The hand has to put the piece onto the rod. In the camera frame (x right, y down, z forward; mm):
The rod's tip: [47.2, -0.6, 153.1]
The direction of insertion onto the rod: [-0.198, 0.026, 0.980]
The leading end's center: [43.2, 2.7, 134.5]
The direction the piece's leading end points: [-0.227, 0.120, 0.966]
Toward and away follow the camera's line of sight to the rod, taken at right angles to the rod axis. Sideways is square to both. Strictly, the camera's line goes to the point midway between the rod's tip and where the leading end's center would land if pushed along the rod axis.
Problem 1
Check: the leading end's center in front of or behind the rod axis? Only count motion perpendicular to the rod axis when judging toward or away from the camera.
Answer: in front
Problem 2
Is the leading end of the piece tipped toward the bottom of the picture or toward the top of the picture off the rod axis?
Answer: down
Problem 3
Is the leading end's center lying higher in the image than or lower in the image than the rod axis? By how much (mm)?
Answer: lower, 4 mm
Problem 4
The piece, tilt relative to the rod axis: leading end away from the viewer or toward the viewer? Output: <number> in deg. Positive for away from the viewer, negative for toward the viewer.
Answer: -2
